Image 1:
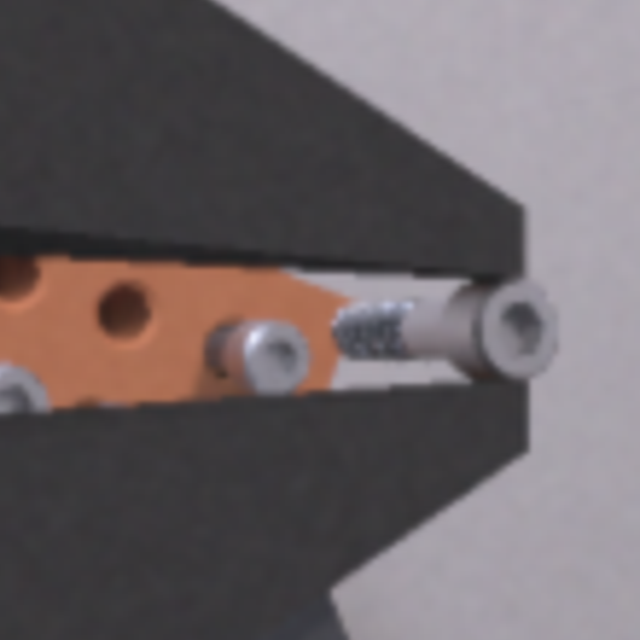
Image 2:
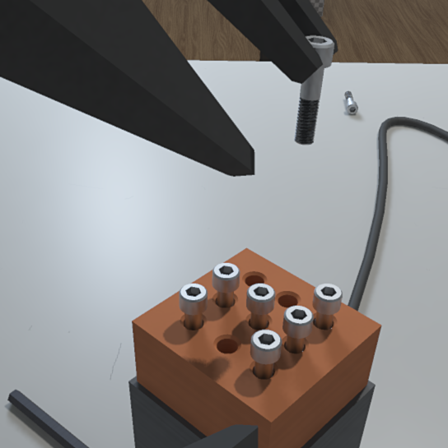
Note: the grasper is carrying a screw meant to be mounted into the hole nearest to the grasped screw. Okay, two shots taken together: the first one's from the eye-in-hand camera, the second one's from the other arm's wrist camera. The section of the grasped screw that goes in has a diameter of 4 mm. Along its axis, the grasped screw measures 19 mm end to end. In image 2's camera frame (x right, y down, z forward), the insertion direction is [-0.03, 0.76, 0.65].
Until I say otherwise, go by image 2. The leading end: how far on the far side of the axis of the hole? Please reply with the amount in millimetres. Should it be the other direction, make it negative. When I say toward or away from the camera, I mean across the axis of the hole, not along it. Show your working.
Image 2: leading end at [303, 141], hole at [288, 299]
Image 1: leading end at [357, 331], hole at [127, 314]
Let g be the gap along the axis, d the offset away from image 2's camera, and s the offset to the right in image 2
s ≈ -0.5 mm
In image 2 it looks 31.1 mm out along the axis: 0.76 g + 0.65 d = 31.1
In image 1 it looks -1.0 mm across the axis (down is positive): -0.91 d - 0.41 s = -1.0
Solving: g = 39.8 mm, d = 1.3 mm
Answer: +1.3
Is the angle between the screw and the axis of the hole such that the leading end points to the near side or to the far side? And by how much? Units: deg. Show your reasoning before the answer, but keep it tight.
If it were straight, the screw would be seen about 62° from end-on
It's seen about 66° from end-on
Its tail end leans 66 - 62 = 4° to the far side, so its leading end points to the near side
Answer: 4° to the near side
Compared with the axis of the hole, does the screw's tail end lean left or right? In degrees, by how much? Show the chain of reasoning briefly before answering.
Leading end at [303, 141]
10 mm back along its center line: [310, 91]
If it were straight, that would be at [309, 92]
The difference has a component of 1.0 px right
At about 5.39 px/mm, that's 1.0 / 5.39 = 0.2 mm
Its tail end leans asin(0.2 / 10) = 1° that way, so its leading end points left
Answer: 1° right
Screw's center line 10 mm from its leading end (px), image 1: [436, 330]
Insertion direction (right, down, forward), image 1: [-0.53, -0.06, 0.85]
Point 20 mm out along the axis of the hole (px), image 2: [296, 228]
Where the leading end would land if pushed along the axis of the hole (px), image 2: [286, 295]
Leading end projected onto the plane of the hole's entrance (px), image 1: [118, 300]
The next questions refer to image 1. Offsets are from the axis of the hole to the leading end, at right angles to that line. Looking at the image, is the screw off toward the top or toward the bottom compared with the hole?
It's off toward the top of the image.
